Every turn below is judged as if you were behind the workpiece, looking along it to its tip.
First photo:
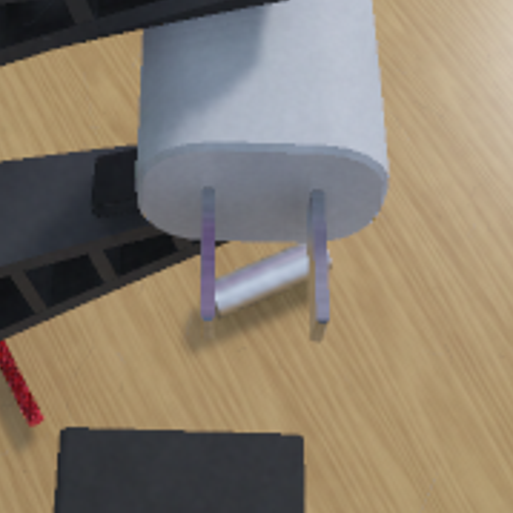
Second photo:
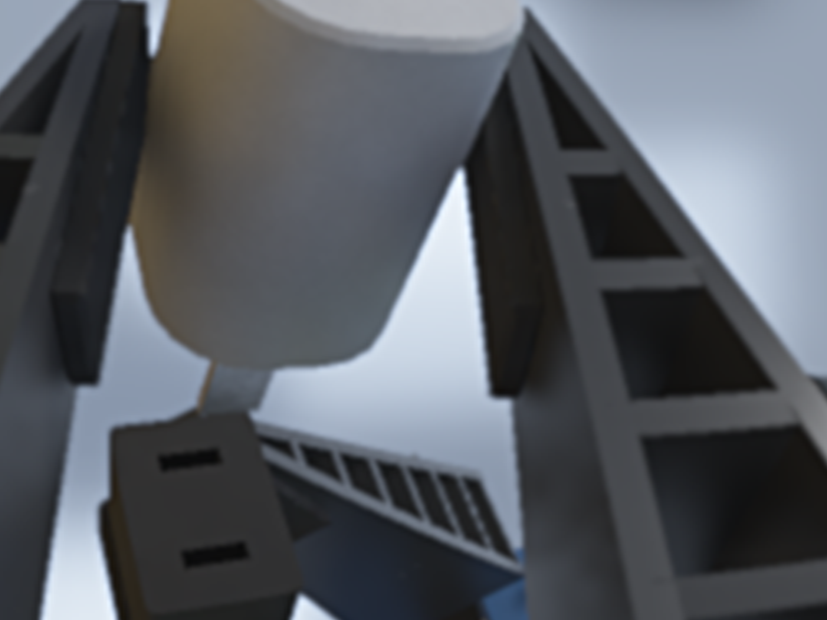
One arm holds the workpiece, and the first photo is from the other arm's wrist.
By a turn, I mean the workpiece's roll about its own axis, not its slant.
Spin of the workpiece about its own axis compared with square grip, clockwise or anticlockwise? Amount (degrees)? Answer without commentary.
Anticlockwise, 16.4 degrees
